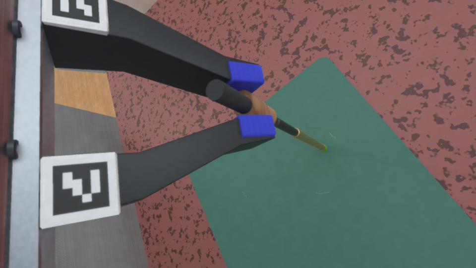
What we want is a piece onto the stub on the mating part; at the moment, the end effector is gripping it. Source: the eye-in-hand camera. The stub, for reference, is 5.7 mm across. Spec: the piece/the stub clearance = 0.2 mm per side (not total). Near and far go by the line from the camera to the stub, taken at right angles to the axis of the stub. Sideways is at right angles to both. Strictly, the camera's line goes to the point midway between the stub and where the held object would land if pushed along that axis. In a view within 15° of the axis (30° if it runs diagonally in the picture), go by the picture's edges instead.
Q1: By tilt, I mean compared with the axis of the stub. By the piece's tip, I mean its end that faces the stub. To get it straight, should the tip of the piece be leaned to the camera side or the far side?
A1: Lean it 4° to the camera side.
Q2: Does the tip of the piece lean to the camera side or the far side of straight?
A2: It leans to the far side, by 4°.
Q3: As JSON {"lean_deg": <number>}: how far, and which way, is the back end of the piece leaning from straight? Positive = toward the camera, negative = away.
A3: {"lean_deg": 4}
